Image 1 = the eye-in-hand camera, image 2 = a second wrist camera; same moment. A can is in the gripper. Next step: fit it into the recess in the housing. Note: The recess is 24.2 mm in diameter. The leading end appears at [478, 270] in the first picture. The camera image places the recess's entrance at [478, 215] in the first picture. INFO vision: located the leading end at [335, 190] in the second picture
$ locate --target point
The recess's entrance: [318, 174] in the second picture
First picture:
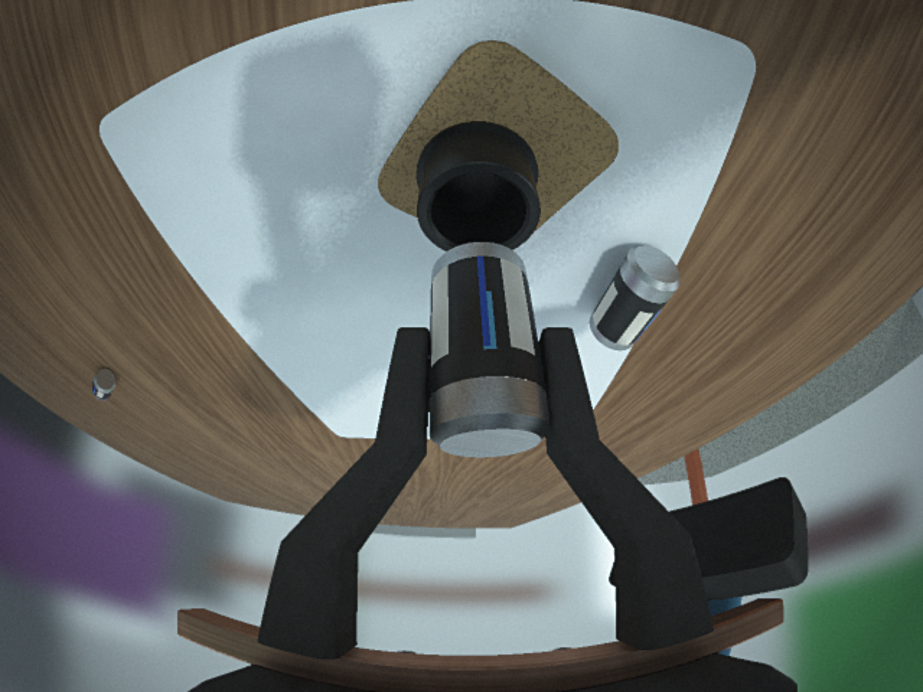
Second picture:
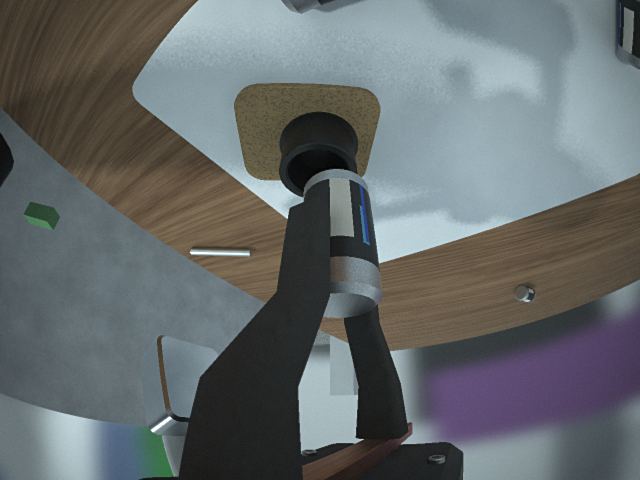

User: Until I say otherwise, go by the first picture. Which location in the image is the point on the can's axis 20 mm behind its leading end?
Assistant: [483, 339]
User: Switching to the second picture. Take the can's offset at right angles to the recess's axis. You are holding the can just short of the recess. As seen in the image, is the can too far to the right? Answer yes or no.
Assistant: Yes
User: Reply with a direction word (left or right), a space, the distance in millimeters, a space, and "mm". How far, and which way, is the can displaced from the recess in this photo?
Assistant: right 7 mm
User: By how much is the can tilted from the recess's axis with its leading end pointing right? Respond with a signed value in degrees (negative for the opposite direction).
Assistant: 0
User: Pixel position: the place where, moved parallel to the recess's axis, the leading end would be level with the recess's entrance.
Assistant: [335, 167]
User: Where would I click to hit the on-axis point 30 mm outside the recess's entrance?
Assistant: [316, 238]
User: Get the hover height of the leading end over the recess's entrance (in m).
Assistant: 0.012
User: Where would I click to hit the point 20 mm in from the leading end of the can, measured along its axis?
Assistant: [337, 235]
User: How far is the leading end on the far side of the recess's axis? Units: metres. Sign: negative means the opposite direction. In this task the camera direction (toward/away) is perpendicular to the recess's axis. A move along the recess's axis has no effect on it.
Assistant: -0.004
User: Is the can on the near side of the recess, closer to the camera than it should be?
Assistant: Yes
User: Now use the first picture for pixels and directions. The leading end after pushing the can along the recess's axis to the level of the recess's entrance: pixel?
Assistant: [477, 238]
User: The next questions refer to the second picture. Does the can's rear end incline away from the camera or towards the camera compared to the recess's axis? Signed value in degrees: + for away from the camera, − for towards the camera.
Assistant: -3
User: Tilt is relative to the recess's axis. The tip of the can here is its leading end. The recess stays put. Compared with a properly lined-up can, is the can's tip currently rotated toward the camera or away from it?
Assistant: The tip is rotated 3° away from the camera.
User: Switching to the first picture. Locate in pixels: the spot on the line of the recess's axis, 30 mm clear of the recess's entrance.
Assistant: [481, 308]
